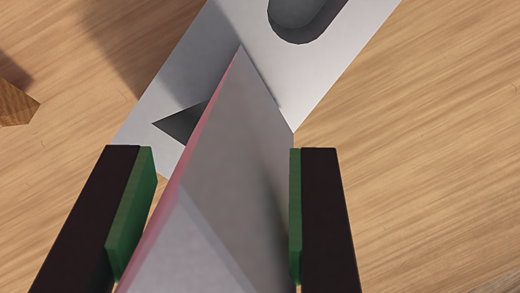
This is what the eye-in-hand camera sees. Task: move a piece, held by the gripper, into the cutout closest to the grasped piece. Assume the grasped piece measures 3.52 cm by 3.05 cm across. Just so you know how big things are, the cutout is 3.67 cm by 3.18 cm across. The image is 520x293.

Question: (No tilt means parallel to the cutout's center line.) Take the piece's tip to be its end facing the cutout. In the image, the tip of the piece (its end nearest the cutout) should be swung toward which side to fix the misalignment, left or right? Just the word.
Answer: left
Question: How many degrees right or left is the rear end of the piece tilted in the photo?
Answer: 3° left.
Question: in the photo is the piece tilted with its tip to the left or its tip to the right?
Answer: right
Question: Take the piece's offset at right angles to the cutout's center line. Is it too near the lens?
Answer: Yes
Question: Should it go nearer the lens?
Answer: No
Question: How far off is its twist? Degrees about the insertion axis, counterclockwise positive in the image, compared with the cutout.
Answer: +37
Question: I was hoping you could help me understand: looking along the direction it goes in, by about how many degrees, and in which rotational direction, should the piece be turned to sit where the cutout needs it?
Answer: 37° clockwise
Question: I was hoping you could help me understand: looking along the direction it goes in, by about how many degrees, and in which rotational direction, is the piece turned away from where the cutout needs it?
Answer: 37° counterclockwise
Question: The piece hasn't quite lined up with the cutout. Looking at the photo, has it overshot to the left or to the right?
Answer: It has overshot to the right.
